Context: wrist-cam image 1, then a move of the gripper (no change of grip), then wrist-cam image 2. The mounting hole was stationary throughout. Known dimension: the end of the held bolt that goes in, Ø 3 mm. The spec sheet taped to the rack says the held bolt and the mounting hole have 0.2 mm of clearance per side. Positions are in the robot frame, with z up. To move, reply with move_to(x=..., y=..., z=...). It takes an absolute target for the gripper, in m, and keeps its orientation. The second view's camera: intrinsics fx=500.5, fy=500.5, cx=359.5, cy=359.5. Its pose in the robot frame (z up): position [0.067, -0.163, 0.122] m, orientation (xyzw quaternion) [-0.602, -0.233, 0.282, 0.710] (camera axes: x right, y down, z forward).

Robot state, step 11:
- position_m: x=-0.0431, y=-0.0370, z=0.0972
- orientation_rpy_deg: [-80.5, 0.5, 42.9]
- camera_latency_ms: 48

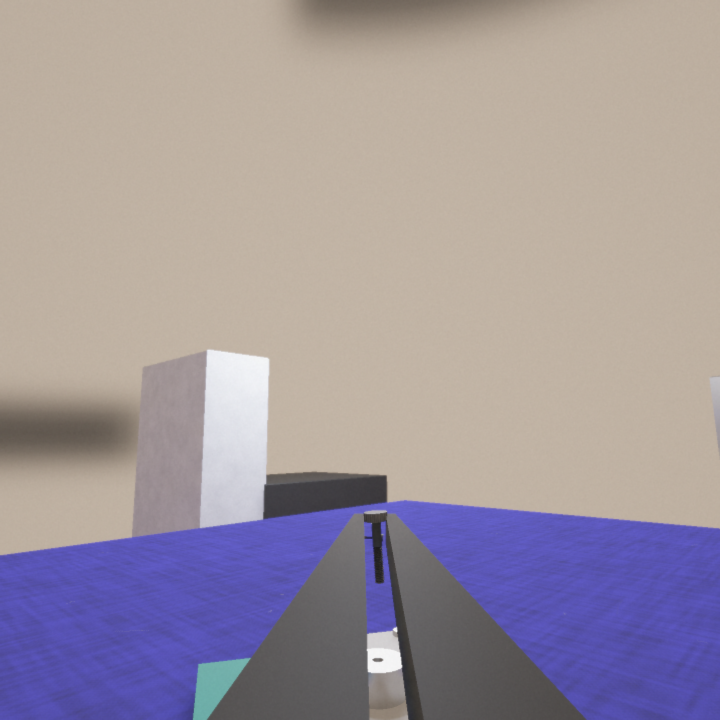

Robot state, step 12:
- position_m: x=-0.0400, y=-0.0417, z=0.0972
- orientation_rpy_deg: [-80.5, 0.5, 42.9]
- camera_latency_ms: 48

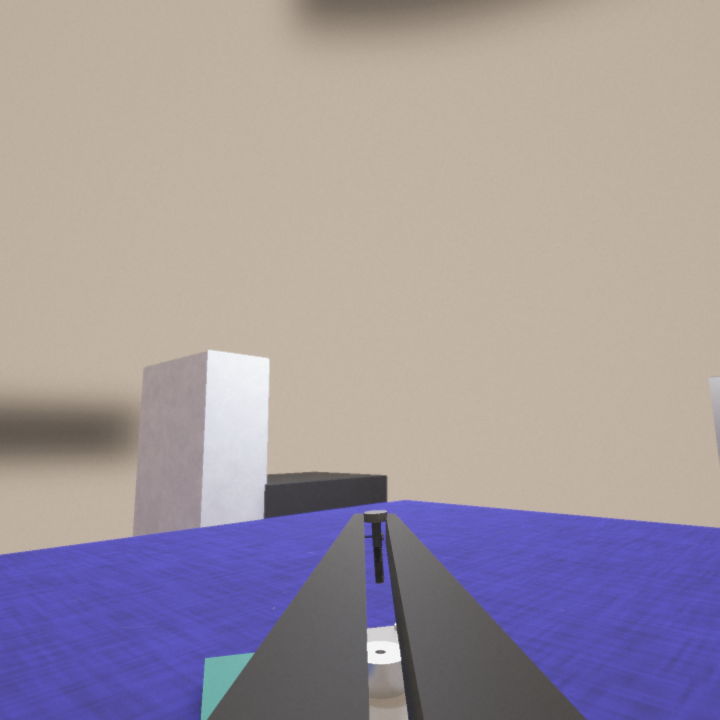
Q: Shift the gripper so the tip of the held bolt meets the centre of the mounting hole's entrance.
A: move_to(x=-0.0424, y=-0.0390, z=0.0769)

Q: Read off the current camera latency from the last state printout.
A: 48 ms

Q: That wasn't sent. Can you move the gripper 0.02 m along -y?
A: move_to(x=-0.0400, y=-0.0617, z=0.0972)
